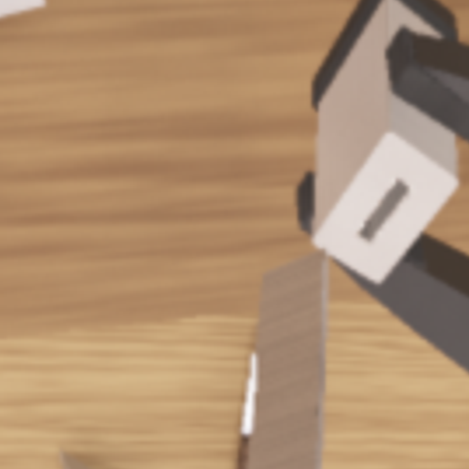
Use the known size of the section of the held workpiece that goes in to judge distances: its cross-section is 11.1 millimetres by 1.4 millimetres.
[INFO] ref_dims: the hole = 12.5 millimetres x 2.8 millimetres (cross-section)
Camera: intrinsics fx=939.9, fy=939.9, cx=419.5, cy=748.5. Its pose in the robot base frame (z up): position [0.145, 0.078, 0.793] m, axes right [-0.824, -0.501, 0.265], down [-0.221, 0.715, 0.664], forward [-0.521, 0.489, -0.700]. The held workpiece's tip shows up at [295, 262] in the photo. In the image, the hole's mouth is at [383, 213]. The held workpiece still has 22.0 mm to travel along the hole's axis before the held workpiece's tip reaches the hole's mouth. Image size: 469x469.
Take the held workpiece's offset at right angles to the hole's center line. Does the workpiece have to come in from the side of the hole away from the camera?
No

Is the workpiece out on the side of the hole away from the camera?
No

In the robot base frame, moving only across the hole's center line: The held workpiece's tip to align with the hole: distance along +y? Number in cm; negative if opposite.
-0.09

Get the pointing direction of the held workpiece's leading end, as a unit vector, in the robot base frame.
[0.00, -0.44, -0.90]

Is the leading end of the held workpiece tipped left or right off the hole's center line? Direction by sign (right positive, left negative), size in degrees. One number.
0

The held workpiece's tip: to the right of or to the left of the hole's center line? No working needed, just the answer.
left

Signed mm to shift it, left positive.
-14.1 mm

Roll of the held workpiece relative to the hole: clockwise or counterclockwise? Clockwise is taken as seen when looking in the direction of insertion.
clockwise

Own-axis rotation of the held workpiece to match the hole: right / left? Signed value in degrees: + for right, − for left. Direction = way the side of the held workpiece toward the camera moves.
-30

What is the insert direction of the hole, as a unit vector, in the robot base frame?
[0.00, -0.44, -0.90]

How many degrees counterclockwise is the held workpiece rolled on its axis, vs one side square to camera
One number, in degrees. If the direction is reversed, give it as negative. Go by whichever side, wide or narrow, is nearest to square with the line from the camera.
33

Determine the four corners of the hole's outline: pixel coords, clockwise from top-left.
[397, 179], [411, 189], [370, 244], [356, 235]

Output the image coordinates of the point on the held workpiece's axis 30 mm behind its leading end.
[287, 410]

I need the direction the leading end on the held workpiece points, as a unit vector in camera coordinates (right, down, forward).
[-0.02, -0.91, 0.41]

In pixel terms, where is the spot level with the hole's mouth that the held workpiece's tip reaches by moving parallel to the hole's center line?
[300, 168]

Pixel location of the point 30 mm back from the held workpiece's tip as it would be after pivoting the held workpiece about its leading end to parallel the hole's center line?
[287, 410]

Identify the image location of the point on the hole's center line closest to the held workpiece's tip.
[383, 304]

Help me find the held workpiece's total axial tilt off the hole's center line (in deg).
0°
